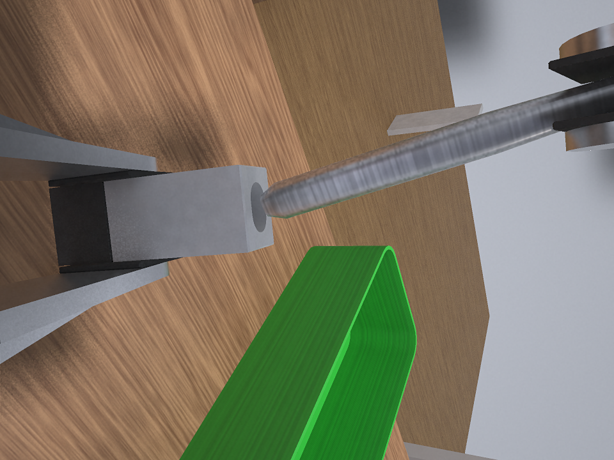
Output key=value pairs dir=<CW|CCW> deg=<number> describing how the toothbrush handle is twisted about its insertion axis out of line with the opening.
dir=CCW deg=20

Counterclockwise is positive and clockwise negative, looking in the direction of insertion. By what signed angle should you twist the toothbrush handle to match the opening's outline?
-20°

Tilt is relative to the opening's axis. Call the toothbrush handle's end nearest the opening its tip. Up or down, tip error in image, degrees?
Down 11°

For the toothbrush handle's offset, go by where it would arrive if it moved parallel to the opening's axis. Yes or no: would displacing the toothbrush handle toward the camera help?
No
